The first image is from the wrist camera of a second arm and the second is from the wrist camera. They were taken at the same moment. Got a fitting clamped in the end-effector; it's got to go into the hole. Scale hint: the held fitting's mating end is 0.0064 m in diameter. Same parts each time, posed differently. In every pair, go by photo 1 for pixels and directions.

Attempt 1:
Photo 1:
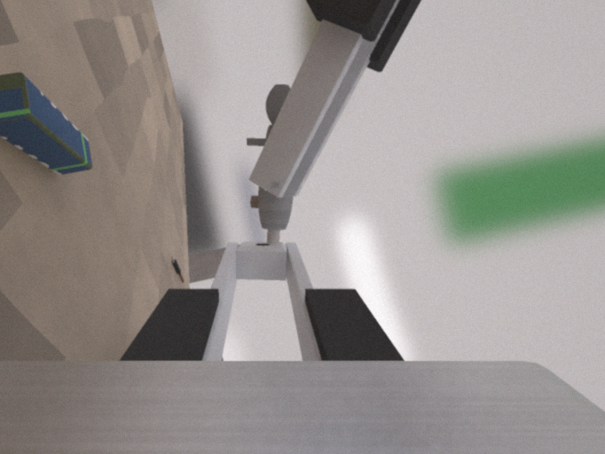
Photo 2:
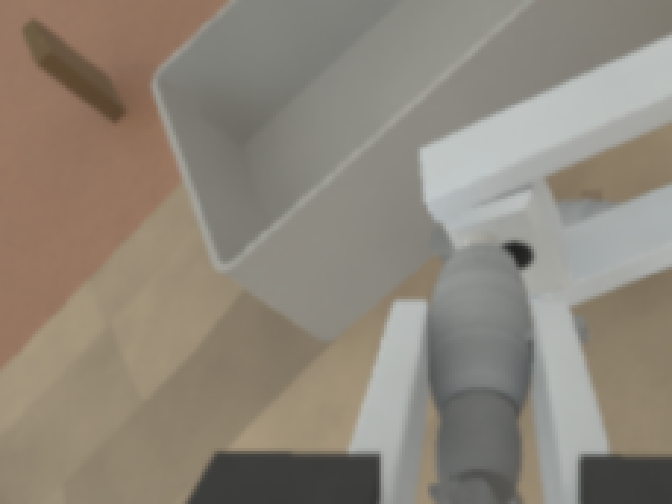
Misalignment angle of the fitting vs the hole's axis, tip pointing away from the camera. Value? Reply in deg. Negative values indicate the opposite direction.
1
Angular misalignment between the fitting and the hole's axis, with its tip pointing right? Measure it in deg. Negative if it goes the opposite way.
-2
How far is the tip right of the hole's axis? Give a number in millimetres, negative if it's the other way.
5.2
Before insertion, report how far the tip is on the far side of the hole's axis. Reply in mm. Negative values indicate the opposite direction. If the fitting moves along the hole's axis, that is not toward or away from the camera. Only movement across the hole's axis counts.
4.3
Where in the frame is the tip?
[273, 242]
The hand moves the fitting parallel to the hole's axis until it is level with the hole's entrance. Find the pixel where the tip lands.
[273, 243]
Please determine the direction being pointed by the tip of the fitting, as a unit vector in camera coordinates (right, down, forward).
[-0.05, 0.98, 0.20]

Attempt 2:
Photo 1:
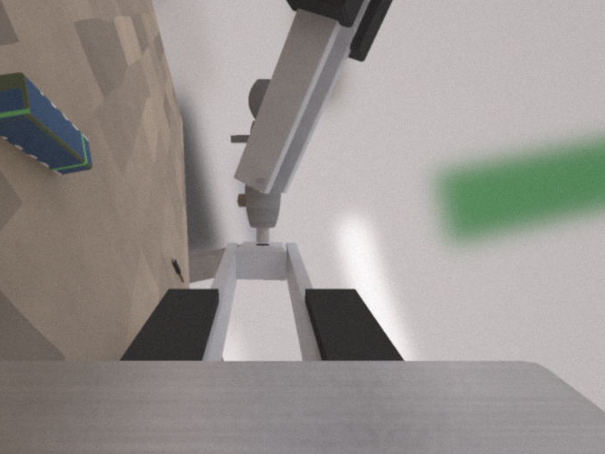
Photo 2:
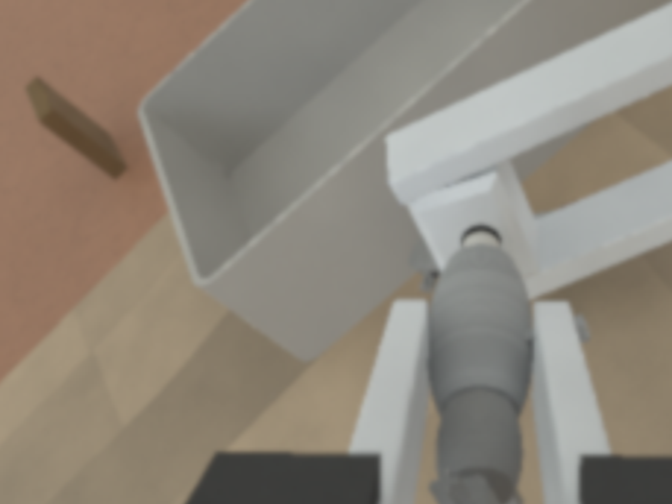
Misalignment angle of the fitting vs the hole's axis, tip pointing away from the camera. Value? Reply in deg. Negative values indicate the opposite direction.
0
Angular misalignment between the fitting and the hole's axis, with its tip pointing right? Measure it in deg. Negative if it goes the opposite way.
0
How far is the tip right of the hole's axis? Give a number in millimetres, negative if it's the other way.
0.0
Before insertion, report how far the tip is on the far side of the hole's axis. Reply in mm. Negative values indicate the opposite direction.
0.0
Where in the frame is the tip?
[262, 241]
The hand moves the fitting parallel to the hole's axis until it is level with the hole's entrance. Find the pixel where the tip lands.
[262, 244]
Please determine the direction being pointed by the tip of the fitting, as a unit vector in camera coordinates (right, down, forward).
[-0.01, 0.98, 0.18]

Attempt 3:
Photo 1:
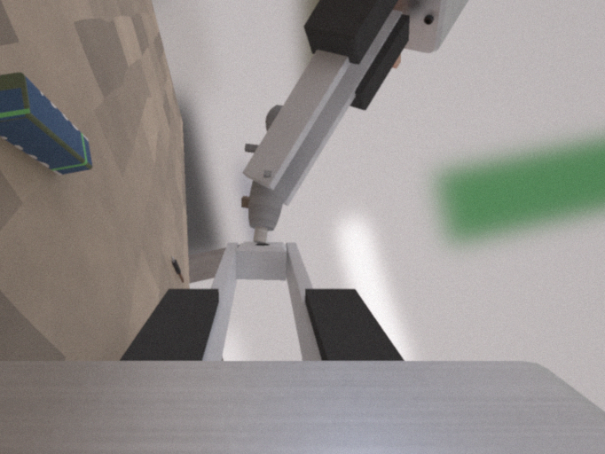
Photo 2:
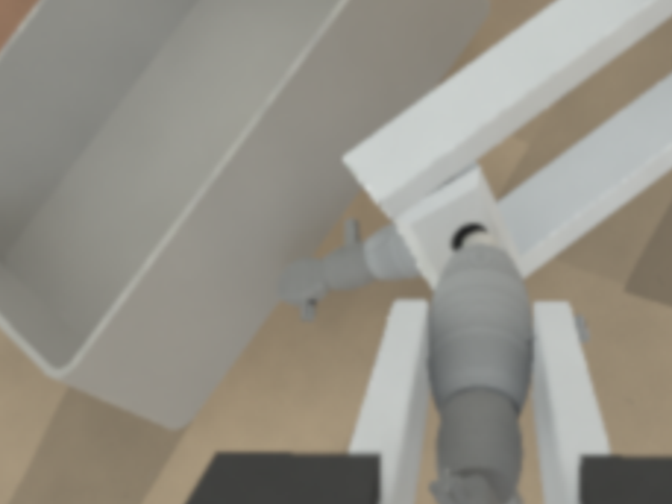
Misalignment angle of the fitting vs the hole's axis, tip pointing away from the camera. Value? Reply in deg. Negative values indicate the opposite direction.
-20
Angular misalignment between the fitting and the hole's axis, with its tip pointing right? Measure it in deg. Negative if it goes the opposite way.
-9
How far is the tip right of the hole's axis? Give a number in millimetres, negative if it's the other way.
-1.6
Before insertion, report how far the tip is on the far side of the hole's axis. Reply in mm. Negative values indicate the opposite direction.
-1.2
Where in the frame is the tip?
[259, 242]
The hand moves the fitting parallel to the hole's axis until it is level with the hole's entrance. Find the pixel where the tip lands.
[259, 244]
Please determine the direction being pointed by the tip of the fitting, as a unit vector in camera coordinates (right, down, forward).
[-0.16, 0.97, -0.17]
